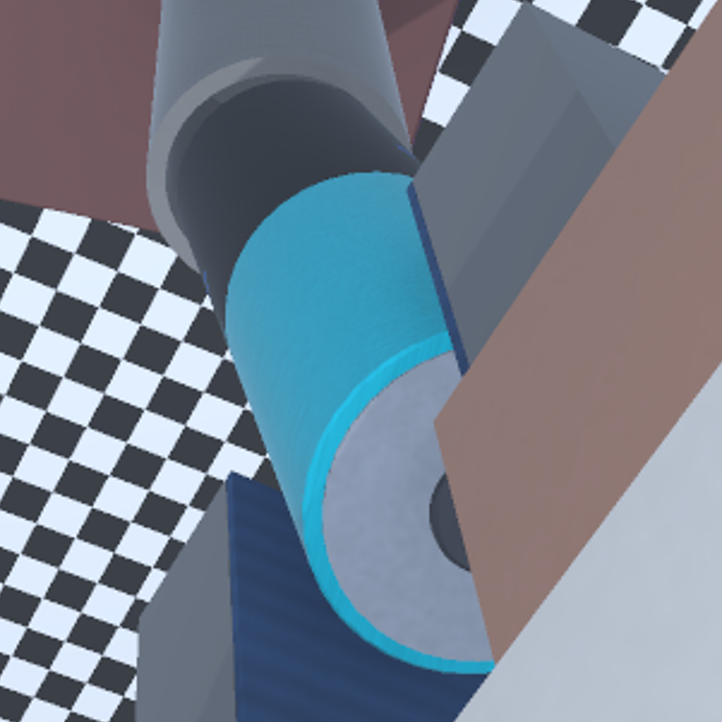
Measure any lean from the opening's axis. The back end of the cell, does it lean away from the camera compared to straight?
No
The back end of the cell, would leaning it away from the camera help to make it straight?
Yes
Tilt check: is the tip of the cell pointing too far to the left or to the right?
left
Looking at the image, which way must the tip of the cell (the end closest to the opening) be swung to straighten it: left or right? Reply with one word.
right
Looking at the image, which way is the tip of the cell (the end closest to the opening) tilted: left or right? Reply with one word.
left
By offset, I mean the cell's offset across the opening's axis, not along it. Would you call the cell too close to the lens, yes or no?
Yes
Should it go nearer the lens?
No
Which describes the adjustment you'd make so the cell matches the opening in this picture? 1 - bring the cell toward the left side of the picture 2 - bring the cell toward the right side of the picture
1
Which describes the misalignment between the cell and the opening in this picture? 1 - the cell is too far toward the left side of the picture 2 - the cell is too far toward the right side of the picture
2
